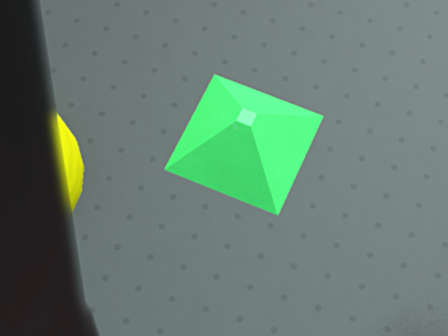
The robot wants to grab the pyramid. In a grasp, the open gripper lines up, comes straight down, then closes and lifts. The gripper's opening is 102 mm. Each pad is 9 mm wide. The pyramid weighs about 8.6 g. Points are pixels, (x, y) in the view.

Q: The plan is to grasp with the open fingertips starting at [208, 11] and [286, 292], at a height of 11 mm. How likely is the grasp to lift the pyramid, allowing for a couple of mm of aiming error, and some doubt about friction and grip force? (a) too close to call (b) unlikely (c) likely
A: b
